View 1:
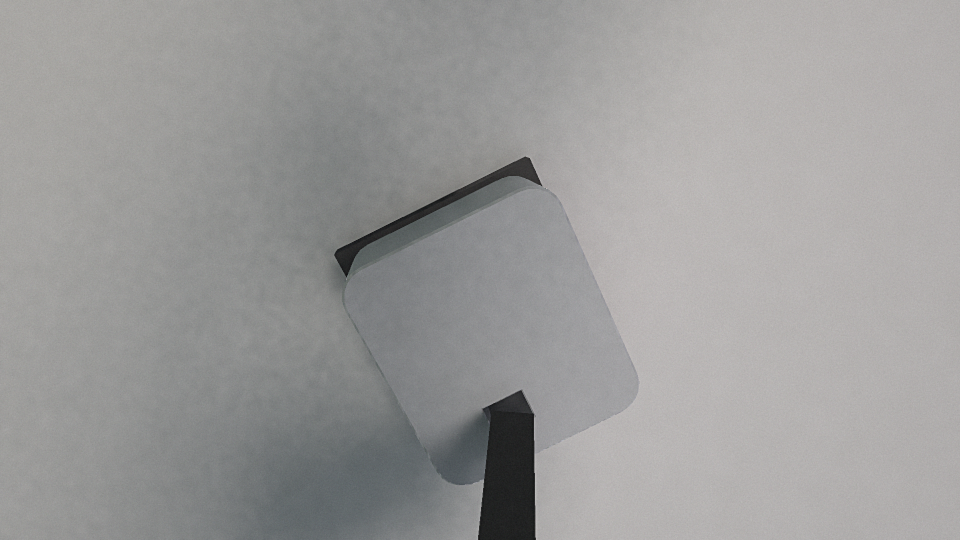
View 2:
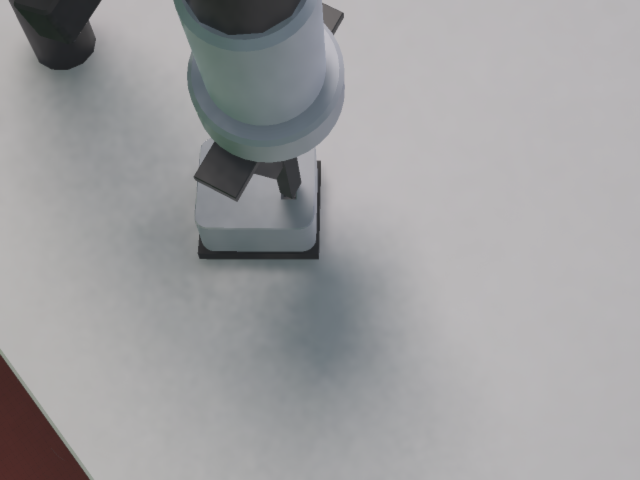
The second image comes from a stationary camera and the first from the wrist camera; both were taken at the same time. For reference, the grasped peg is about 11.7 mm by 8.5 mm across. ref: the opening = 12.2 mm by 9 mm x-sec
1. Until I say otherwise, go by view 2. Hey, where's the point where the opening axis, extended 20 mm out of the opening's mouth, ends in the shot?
(286, 173)
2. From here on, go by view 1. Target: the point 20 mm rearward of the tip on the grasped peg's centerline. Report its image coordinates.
(509, 468)
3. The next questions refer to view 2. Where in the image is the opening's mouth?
(288, 190)
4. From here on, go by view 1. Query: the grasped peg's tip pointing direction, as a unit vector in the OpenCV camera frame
[0.09, -0.31, 0.95]
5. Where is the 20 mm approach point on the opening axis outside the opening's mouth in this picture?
(521, 449)
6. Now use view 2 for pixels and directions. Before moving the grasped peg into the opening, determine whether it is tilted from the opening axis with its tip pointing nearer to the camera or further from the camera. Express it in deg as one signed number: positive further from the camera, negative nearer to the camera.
11.7
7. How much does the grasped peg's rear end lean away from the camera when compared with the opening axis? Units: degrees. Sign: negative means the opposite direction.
-11.7
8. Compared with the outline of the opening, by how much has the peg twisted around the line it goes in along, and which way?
Clockwise, 27.6°.
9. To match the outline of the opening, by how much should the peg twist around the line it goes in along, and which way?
Anticlockwise, 27.6°.
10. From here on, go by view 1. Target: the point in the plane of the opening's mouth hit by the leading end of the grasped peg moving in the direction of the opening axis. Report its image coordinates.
(510, 418)
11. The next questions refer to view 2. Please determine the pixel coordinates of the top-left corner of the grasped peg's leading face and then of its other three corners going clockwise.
(289, 178), (299, 183), (291, 197), (281, 192)
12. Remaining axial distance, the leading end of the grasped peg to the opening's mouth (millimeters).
3.3 mm
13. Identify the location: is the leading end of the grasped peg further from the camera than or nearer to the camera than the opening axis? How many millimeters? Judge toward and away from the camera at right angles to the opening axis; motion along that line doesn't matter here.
nearer, 0.6 mm
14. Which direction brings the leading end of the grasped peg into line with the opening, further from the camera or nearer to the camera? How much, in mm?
further, 0.6 mm
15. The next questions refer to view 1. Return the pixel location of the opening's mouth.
(508, 413)
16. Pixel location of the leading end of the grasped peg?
(511, 423)
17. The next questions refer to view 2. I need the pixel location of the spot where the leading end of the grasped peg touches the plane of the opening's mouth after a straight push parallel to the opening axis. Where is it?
(291, 190)
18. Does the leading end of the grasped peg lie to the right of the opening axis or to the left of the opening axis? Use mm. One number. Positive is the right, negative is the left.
1.6
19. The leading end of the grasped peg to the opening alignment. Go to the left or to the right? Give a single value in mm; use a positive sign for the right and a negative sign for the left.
-1.6
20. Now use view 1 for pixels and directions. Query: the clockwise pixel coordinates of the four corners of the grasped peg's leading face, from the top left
(494, 411), (530, 414), (529, 435), (493, 432)
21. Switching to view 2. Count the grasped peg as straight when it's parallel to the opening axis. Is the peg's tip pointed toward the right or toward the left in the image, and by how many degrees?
Toward the right, 1.6°
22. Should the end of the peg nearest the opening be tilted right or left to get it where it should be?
left
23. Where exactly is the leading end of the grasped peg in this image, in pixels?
(290, 188)
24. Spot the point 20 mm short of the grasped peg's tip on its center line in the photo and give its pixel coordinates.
(288, 178)
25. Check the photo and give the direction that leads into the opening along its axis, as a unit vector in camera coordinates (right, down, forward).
[0.03, 0.43, 0.90]
